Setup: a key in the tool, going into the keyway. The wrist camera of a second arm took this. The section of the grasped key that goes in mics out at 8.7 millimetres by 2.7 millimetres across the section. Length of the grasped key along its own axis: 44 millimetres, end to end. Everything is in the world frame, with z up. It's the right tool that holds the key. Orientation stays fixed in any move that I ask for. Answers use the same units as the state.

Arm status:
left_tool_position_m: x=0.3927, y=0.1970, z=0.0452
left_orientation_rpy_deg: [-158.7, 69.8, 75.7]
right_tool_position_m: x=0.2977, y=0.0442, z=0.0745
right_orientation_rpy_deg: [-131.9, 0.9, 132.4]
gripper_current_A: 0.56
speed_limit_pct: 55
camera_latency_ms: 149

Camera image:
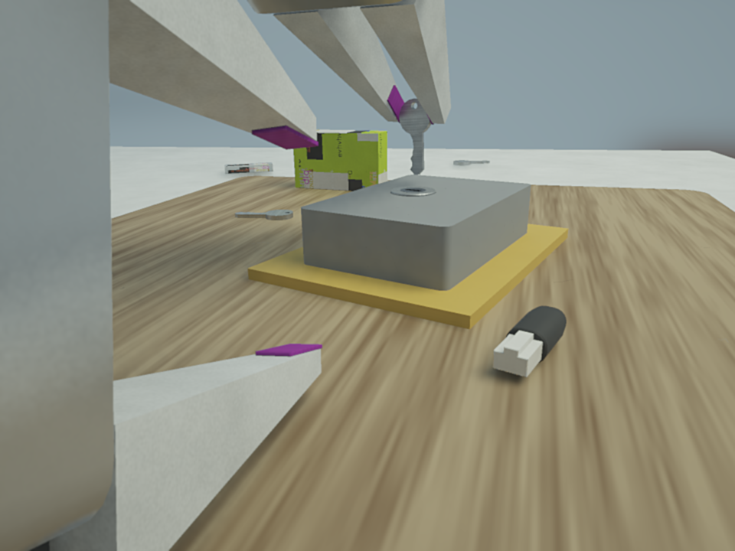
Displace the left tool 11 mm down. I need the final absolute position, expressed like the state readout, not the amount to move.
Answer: x=0.3927, y=0.1970, z=0.0342

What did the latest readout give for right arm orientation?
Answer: [-131.9, 0.9, 132.4]
